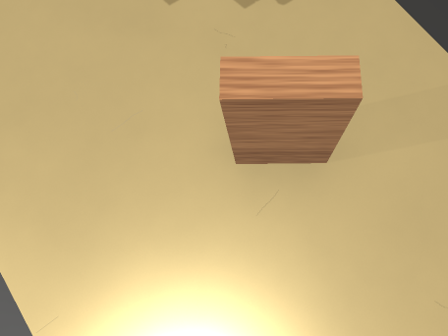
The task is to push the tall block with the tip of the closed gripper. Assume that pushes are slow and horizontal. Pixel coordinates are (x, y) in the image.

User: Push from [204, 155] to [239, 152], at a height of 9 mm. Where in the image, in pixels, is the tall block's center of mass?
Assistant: [284, 121]

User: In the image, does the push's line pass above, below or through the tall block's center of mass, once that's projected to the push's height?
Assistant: Through it

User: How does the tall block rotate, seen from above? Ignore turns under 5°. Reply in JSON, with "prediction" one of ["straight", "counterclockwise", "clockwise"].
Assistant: {"prediction": "straight"}
